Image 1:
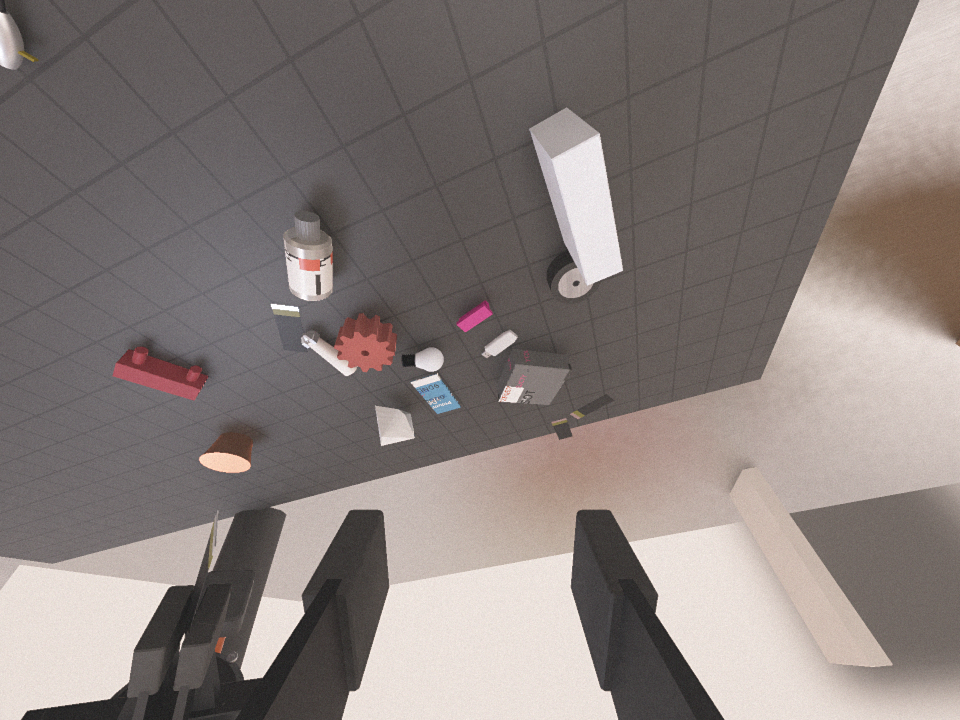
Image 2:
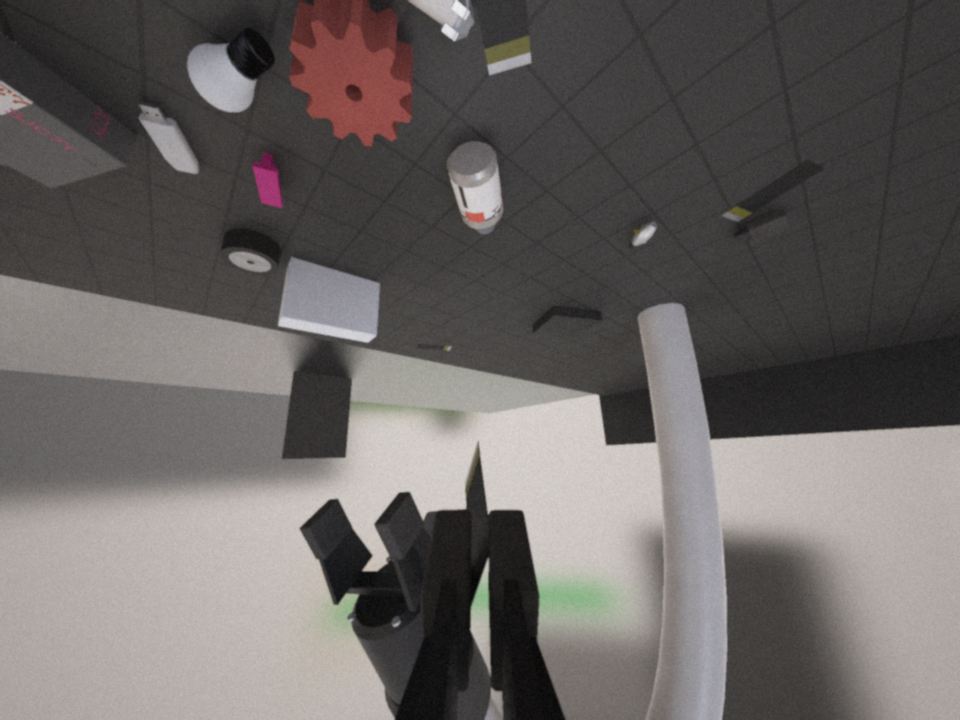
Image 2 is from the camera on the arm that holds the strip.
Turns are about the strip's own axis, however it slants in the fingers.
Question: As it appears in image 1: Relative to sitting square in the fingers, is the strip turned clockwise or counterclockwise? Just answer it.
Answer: counterclockwise

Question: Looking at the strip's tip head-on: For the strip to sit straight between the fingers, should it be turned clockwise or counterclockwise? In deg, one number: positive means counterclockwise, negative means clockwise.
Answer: -16

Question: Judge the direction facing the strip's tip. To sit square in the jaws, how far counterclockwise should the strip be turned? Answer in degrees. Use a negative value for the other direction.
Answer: -16
